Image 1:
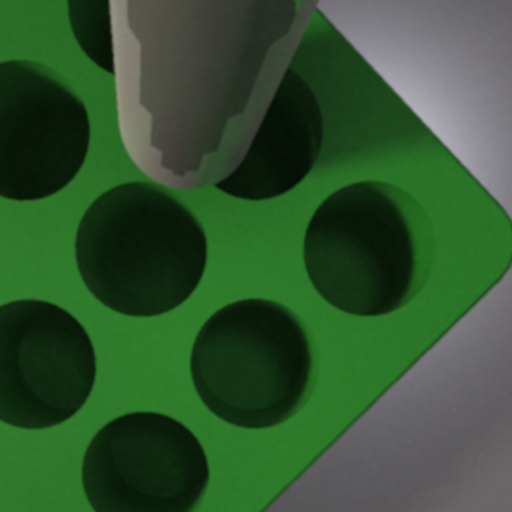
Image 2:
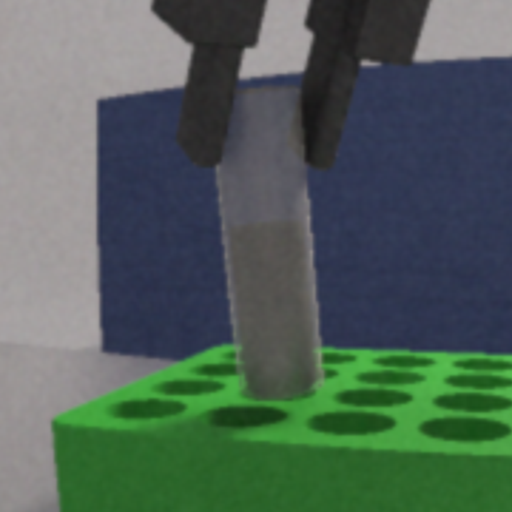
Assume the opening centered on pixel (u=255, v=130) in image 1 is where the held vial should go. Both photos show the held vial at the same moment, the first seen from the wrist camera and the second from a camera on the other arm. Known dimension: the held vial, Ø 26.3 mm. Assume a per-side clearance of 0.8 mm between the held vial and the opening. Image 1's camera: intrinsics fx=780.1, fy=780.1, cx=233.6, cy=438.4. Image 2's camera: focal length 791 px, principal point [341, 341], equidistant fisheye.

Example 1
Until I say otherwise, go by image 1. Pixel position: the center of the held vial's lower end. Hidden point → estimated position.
[186, 122]
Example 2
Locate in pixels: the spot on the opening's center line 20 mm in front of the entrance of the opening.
[258, 102]
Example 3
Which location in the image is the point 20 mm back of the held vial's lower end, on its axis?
[193, 85]
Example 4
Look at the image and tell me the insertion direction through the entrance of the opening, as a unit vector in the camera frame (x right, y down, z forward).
[0.00, -0.14, 0.99]
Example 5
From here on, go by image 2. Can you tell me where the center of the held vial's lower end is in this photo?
[281, 388]
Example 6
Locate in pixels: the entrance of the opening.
[242, 415]
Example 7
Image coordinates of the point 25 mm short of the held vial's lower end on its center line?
[274, 311]
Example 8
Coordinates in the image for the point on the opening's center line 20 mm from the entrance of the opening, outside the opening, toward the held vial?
[241, 351]
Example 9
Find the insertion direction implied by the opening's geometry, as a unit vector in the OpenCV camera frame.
[0.00, 0.99, 0.16]
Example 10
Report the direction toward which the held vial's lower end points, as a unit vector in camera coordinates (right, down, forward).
[0.07, 0.96, 0.27]
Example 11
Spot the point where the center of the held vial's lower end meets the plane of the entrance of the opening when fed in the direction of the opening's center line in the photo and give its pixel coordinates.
[282, 410]
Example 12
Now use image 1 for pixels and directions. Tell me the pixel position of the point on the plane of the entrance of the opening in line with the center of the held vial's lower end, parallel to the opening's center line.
[188, 131]
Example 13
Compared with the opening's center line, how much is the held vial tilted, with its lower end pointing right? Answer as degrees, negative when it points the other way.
-7
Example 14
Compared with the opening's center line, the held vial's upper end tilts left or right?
right
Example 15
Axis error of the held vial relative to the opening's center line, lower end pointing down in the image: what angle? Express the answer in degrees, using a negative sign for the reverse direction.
3
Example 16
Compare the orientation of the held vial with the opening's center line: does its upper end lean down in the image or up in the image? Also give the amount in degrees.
3° up
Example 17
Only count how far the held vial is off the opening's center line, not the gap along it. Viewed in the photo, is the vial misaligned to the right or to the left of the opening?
Left
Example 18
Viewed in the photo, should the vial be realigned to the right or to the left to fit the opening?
Right
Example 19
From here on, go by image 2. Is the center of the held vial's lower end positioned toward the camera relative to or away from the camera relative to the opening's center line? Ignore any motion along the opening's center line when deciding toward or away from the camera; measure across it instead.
away
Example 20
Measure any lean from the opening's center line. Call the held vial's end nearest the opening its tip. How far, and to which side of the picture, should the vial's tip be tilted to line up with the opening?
5° to the left
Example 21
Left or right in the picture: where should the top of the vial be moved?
Right
